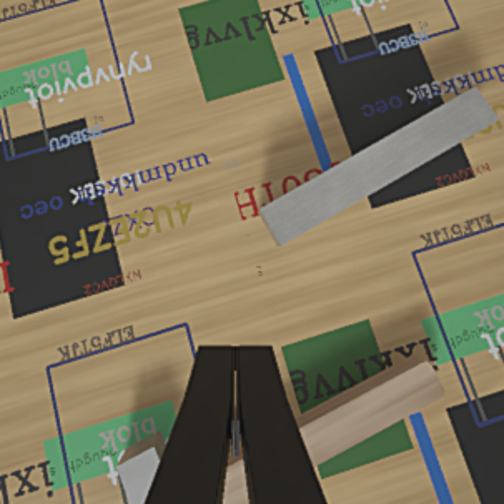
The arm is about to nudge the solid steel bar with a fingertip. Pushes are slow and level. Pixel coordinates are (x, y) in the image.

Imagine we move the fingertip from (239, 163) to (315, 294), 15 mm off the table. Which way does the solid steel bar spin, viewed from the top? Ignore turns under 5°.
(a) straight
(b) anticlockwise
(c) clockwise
b
